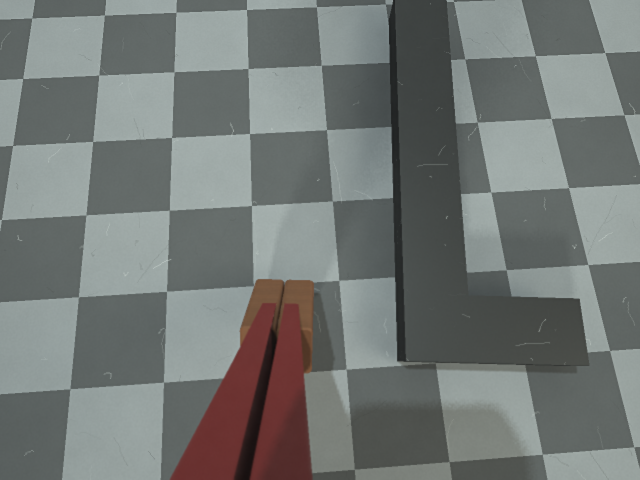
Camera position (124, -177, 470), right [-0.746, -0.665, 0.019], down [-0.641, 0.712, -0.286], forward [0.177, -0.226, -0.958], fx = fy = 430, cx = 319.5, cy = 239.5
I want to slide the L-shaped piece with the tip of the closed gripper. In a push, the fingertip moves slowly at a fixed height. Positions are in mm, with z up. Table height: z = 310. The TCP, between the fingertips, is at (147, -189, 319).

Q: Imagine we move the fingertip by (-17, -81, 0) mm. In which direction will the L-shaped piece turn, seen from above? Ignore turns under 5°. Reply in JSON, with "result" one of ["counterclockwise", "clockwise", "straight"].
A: {"result": "straight"}
